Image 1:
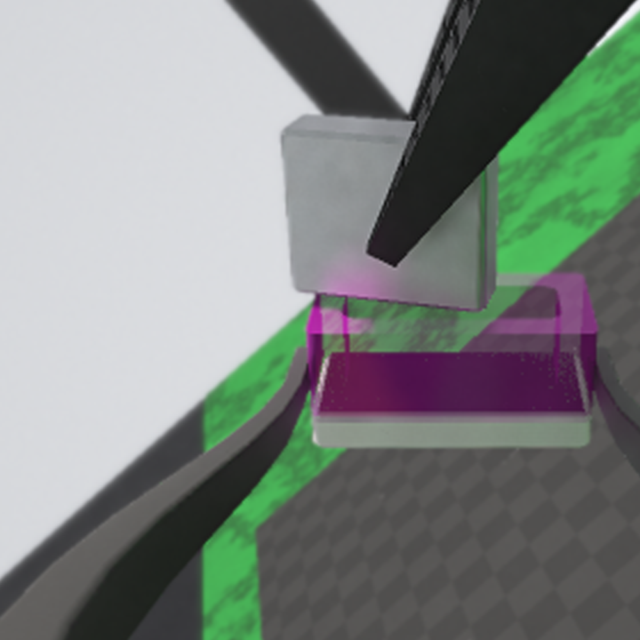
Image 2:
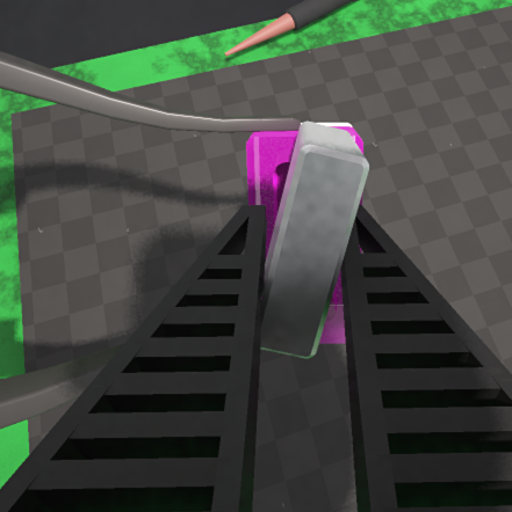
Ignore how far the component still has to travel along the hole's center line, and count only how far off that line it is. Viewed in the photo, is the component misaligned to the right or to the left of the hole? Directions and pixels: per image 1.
Left
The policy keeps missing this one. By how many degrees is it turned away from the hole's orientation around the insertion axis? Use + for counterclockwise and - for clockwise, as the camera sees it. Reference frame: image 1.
-15°
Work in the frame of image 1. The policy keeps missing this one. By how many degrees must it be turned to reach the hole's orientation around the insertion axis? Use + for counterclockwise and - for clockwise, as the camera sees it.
15°
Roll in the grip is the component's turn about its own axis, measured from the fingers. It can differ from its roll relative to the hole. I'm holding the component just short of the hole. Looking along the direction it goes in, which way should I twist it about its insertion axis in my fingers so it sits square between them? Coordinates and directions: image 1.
Counterclockwise
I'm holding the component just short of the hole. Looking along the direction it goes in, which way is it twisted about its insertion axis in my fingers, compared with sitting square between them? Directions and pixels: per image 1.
Clockwise
